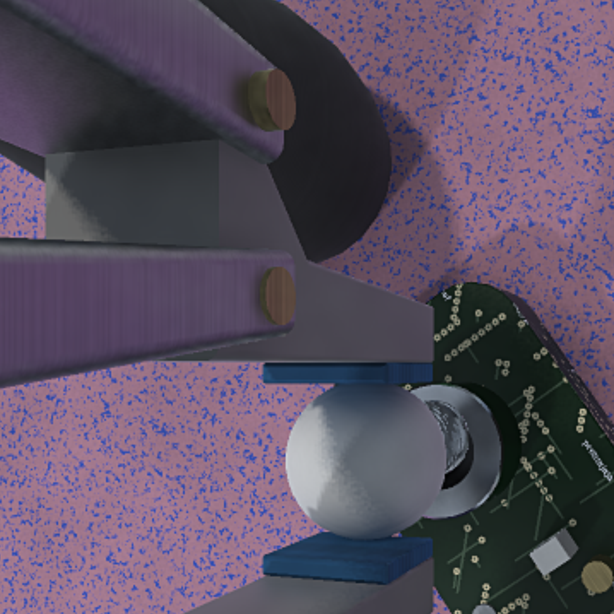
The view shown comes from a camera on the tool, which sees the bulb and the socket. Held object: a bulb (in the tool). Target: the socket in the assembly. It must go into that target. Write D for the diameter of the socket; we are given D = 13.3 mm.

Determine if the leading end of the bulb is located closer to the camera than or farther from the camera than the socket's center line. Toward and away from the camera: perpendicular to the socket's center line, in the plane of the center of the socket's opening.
closer
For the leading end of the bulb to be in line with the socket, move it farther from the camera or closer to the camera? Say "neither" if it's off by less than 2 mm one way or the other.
farther
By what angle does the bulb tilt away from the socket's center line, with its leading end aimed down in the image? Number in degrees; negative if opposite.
-1.5
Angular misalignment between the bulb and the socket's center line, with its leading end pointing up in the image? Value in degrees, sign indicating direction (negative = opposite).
1.5
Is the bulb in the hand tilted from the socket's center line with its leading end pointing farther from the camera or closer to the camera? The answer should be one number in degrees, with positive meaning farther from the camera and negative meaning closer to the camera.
-1.3
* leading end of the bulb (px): (434, 437)
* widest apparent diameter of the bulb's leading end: 73 px
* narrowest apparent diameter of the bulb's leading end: 68 px
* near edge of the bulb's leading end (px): (468, 428)
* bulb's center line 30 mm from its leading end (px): (349, 464)
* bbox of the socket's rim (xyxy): [401, 412, 474, 489]
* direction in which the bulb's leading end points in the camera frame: [0.30, -0.03, 0.95]
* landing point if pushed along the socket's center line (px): (456, 432)
